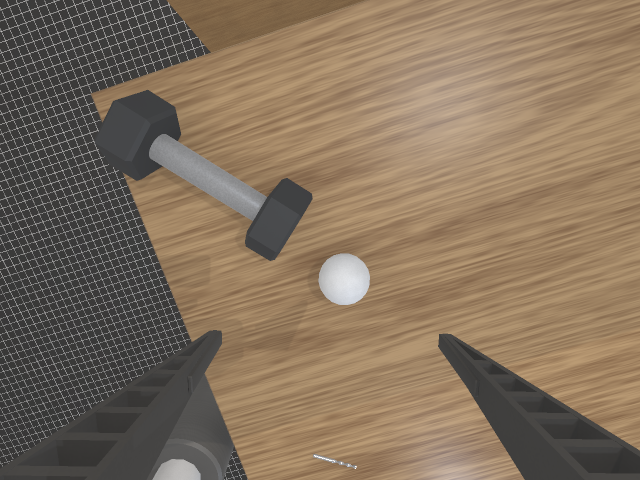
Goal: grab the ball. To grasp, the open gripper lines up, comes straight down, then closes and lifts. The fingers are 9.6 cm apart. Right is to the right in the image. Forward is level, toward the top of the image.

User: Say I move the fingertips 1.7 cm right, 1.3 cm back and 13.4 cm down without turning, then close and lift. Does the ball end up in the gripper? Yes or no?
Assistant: No
